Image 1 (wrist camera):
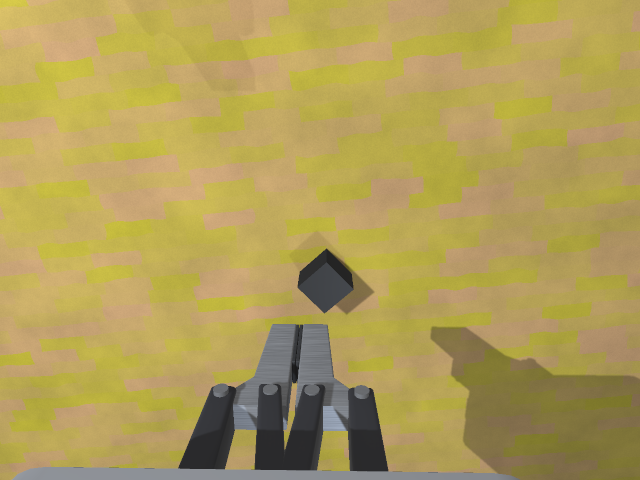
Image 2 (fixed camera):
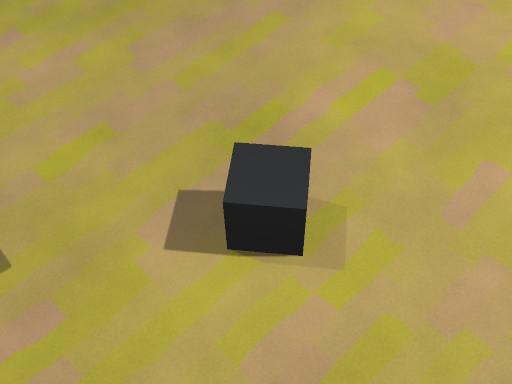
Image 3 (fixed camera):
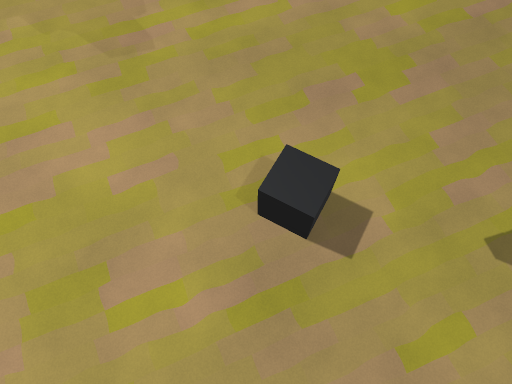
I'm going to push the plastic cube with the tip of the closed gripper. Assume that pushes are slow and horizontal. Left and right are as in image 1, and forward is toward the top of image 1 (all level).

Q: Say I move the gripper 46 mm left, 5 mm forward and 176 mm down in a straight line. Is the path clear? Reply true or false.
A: false
